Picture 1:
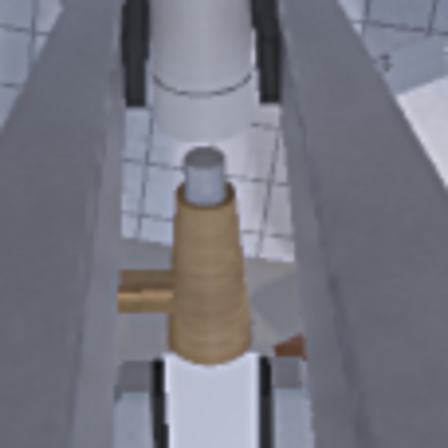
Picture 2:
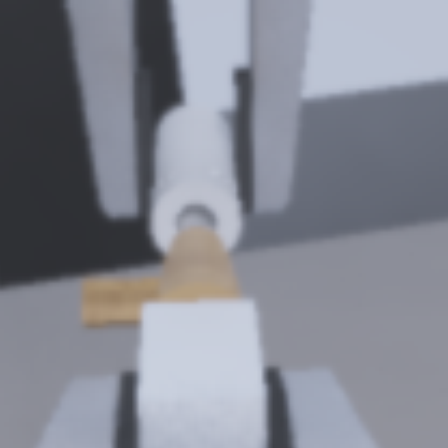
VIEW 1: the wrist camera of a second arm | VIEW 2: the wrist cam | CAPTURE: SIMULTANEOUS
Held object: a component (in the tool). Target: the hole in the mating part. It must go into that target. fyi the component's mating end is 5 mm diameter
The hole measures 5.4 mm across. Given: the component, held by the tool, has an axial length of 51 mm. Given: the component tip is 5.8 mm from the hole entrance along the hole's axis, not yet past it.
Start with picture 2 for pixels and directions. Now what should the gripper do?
It's lined up and straight, so slide it straight in.
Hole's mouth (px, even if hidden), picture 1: (203, 115)
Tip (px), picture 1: (204, 157)
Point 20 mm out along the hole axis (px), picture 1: (207, 253)
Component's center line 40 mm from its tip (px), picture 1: (212, 403)
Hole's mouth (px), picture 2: (196, 223)
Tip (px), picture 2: (196, 239)
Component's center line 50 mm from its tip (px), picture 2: (202, 425)
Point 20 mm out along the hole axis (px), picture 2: (198, 282)
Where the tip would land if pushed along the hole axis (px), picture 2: (196, 223)
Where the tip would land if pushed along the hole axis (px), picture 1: (203, 115)
